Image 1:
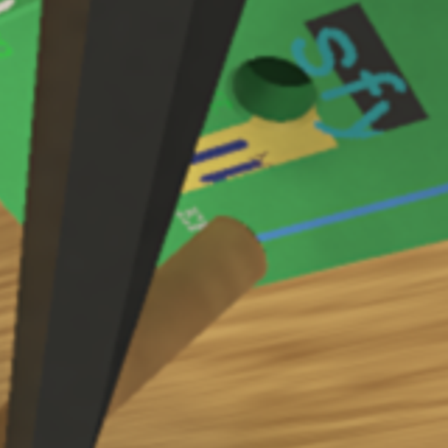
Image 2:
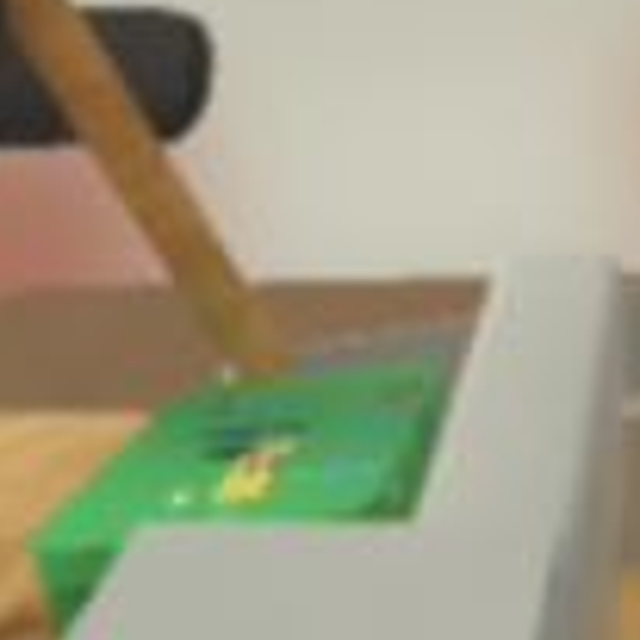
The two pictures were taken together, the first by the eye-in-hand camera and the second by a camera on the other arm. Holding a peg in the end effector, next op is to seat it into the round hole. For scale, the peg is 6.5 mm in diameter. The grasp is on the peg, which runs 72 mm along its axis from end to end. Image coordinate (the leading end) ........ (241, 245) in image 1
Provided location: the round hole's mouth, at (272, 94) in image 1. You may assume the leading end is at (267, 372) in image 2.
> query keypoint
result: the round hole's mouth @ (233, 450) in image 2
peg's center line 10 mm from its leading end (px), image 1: (160, 317)
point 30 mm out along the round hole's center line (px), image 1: (181, 391)
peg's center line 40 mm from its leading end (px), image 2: (80, 77)
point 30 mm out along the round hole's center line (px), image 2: (194, 193)
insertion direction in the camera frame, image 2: [0.10, 0.98, 0.19]
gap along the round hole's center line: 9.5 mm
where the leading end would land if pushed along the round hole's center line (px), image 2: (280, 454)
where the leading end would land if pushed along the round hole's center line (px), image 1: (267, 159)

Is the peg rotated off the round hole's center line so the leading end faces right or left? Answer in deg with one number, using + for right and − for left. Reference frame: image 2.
20

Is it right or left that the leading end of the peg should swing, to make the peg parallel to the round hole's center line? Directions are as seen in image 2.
left

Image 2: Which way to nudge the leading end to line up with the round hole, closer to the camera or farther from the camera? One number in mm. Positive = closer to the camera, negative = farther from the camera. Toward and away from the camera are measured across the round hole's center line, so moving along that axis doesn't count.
-5.5

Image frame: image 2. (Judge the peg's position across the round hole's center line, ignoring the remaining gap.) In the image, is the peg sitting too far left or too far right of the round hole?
Right

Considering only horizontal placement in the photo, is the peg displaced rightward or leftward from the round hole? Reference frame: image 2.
It's displaced rightward.

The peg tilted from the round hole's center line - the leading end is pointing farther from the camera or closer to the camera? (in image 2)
farther

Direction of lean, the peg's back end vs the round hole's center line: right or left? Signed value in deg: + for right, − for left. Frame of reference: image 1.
-28

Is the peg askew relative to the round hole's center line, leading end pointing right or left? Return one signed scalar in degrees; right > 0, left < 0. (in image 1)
28
